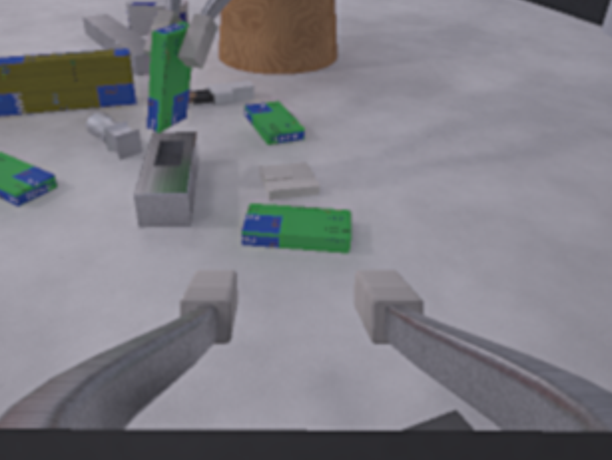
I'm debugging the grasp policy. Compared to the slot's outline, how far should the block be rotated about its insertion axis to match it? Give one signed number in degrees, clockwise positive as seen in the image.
-30°

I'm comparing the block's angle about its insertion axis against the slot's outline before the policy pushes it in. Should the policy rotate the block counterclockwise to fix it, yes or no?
Yes.

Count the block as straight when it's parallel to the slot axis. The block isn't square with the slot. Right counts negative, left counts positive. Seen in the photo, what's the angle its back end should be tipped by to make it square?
10°

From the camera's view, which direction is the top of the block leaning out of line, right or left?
Right
